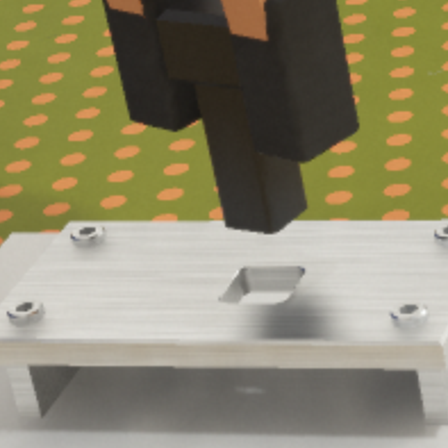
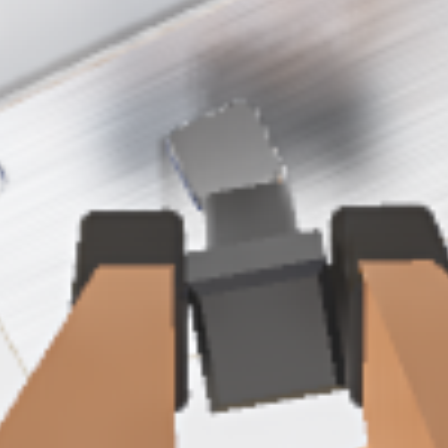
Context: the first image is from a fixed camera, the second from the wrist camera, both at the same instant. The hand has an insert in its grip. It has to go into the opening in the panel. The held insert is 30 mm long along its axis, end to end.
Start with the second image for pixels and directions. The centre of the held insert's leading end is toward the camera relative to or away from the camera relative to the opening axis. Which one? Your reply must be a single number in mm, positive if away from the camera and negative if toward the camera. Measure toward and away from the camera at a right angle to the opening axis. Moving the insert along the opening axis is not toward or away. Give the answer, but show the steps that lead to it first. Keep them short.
The second image: leading end at (252, 228), opening at (225, 157)
The first image: leading end at (266, 216), opening at (262, 284)
Let g be the gap along the axis, d the offset away from the second image's camera, and s the offset to the right in the second image
s ≈ 1.7 mm
In the second image it looks 6.8 mm out along the axis: 0.27 g + 0.96 d - 0.01 s = 6.8
In the first image it looks 8.3 mm out along the axis: 0.89 g + 0.34 d + 0.32 s = 8.3
Solving: g = 6.7 mm, d = 5.2 mm
=> 5.2
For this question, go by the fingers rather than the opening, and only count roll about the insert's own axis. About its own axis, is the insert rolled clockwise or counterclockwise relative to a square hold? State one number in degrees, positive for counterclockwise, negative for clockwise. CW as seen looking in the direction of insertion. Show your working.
Across its leading end, its midline runs from (209, 236) to (296, 220)
Square in the fingers, that would run from (208, 229) to (297, 227)
So it's rolled about 9° counterclockwise
=> 9
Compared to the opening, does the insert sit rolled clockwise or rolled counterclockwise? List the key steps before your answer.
Across its leading end, its midline runs from (209, 236) to (296, 220)
Matched to the opening, that would run from (212, 246) to (292, 210)
So it's rolled about 15° clockwise
=> clockwise
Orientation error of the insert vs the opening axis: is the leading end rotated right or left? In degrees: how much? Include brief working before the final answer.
Leading end at (252, 228)
20 mm back along its center line: (262, 300)
If it were straight, that would be at (262, 300)
The difference has a component of 0.0 px right
At about 11.94 px/mm, that's 0.0 / 11.94 = 0.0 mm
Its tail end leans asin(0.0 / 20) = 0° that way
=> 0 degrees
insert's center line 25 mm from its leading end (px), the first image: (228, 32)
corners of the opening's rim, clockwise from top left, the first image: (241, 266), (307, 266), (284, 302), (216, 302)
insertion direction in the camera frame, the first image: [0.11, 0.88, 0.47]
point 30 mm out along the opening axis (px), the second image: (236, 257)
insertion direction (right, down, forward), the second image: [-0.01, -0.32, 0.95]
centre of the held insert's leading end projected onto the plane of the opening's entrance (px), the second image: (249, 207)
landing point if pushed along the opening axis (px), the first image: (276, 263)
